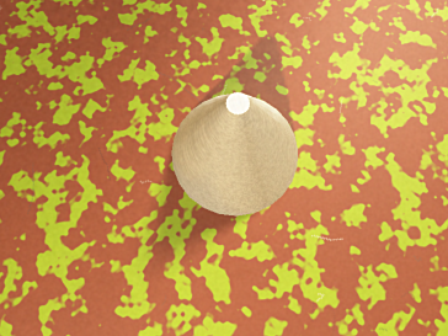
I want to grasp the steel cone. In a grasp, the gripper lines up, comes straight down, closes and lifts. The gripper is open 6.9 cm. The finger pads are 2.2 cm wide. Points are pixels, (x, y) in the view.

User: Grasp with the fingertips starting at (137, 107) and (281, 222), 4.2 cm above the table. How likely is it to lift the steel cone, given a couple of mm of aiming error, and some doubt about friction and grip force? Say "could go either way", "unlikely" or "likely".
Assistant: unlikely
